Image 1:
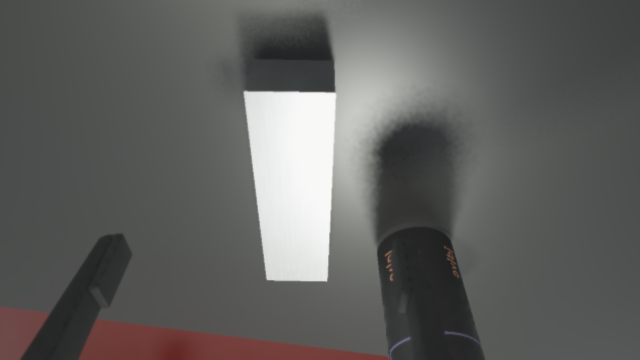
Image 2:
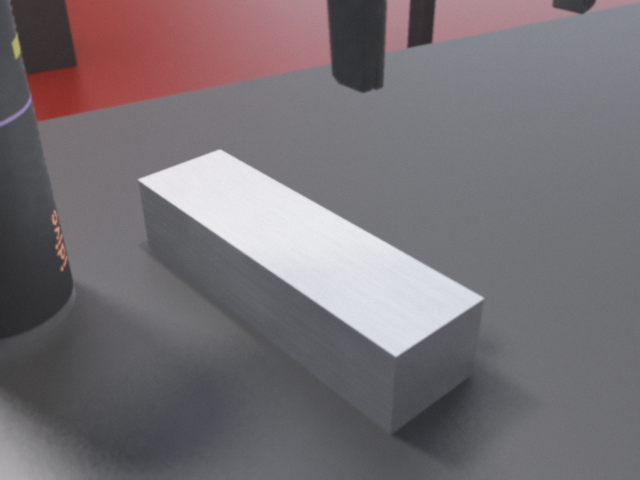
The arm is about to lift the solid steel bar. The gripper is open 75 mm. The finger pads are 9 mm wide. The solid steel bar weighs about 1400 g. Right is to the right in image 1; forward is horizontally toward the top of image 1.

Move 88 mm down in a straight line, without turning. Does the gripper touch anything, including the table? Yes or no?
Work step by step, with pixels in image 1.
Path of the gripper's tip: (260, 245) to (283, 90)
Height above the table: 117 mm to 29 mm
Nothing is in the way.
Answer: No
